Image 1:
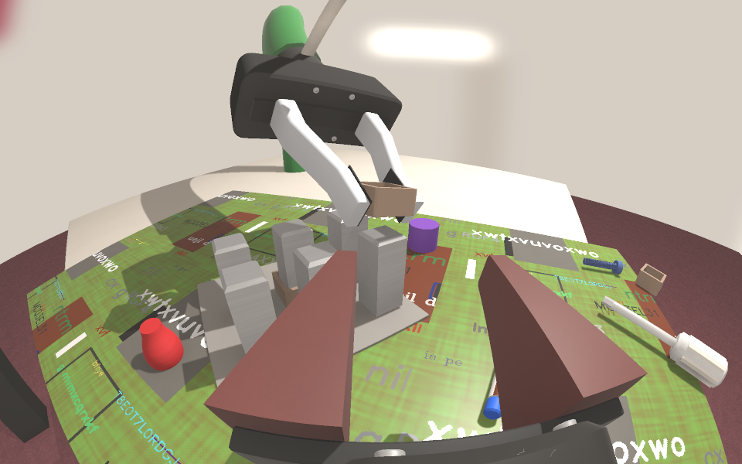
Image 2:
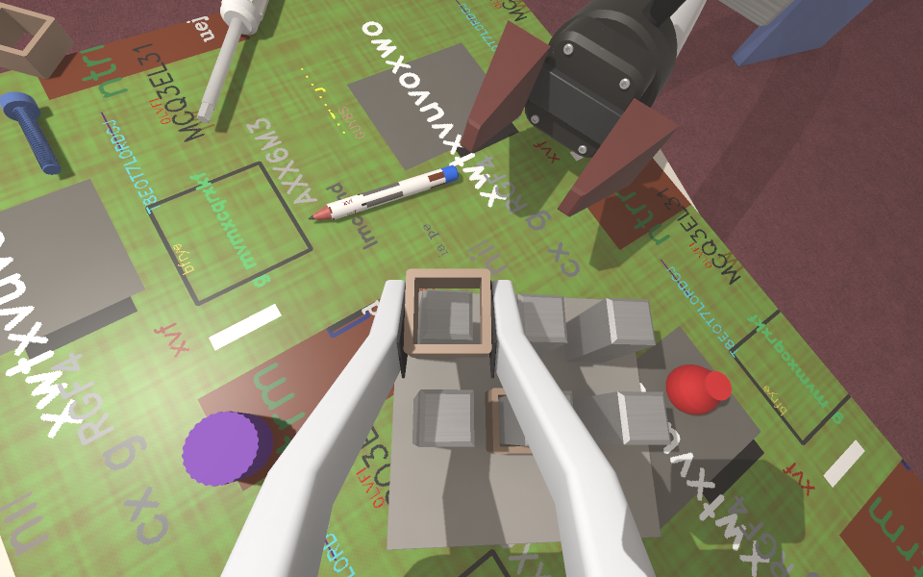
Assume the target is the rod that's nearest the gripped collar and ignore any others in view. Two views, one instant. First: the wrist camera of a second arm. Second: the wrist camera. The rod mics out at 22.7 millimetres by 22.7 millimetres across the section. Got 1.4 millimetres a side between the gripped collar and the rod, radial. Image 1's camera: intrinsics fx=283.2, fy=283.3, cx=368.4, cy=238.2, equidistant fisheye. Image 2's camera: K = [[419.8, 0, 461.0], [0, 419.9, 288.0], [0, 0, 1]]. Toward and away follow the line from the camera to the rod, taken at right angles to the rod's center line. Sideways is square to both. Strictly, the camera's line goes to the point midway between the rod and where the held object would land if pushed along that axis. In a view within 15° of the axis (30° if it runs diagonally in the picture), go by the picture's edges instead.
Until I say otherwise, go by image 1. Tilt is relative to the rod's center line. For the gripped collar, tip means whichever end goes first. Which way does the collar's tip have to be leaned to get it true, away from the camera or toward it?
Away
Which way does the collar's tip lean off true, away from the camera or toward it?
Toward
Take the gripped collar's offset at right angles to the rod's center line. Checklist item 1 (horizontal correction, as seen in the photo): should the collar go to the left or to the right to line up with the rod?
Right
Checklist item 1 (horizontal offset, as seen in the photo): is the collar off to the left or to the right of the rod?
Left
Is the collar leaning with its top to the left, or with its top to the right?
Top to the right
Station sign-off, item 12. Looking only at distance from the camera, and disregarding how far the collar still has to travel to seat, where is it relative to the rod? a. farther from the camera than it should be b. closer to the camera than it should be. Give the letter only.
a
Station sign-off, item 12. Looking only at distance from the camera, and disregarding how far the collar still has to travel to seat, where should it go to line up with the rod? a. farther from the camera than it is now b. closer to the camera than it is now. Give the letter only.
b
